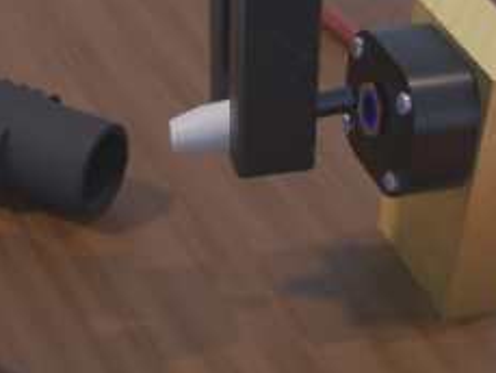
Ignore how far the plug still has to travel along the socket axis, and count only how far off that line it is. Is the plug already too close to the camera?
Yes

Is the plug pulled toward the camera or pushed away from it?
pulled

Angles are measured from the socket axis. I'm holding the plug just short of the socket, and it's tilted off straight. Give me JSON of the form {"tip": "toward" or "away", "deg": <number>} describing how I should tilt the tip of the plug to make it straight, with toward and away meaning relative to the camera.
{"tip": "away", "deg": 13.3}

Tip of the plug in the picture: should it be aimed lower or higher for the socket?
lower

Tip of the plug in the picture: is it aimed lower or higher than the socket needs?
higher

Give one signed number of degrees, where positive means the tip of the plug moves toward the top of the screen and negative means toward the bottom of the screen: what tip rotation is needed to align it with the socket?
-5.1

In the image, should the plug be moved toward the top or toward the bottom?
Bottom
